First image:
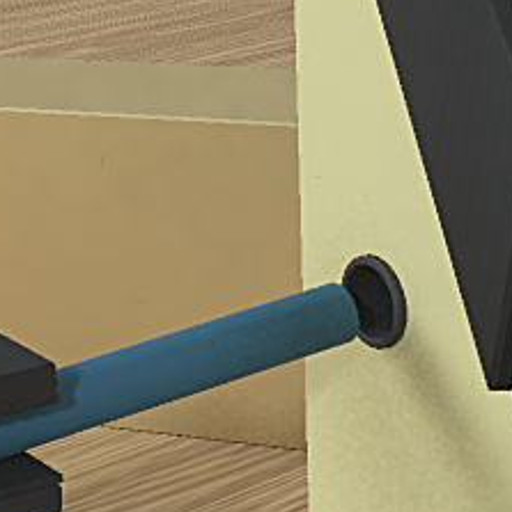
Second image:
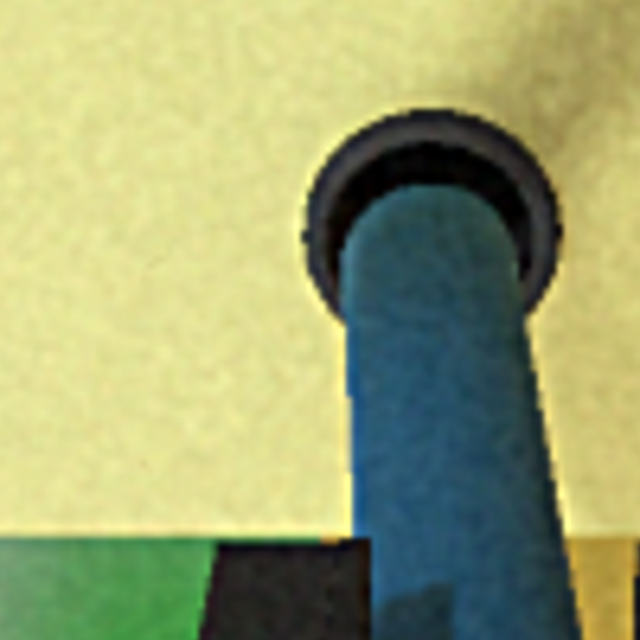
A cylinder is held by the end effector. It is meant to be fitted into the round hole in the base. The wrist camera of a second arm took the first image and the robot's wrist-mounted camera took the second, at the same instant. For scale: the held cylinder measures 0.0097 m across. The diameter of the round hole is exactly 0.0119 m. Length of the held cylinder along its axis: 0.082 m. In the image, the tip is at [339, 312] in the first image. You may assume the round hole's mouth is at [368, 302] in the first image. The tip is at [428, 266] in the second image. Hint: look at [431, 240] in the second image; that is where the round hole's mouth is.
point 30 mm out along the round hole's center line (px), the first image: [211, 341]
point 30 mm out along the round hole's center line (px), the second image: [415, 446]
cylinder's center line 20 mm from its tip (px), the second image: [443, 402]
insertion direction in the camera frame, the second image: [-0.02, -0.52, 0.86]
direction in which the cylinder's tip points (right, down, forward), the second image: [-0.08, -0.51, 0.86]
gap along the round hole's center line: 6.5 mm
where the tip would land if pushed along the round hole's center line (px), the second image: [432, 227]
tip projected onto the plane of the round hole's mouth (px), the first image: [372, 304]

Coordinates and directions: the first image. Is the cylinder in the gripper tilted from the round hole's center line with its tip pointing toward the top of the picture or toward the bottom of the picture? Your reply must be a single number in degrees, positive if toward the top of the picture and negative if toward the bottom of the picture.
3.5

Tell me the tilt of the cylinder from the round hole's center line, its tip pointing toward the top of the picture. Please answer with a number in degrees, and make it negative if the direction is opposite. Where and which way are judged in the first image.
3.5

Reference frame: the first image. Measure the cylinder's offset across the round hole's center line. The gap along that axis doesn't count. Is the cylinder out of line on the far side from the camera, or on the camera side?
On the camera side, 0.8 mm.

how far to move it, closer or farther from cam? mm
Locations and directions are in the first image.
farther, 0.8 mm

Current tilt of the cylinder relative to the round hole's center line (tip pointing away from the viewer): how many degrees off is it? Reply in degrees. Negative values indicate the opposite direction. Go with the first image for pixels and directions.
-1.2

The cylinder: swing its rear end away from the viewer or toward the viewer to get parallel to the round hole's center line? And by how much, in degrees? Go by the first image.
toward, 1.2 degrees
